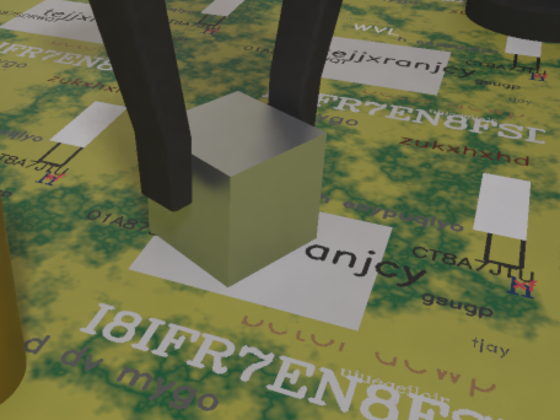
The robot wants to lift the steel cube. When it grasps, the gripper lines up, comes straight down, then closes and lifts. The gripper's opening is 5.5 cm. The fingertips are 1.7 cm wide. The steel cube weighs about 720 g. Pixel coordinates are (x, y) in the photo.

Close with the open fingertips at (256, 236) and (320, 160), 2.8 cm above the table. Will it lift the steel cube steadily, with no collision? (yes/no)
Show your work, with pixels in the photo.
Way in: clear.
The fingers overlap it by 1.7 cm from their tips.
They meet a corner or a slope.
That's too steep for friction to hold.
Answer: no
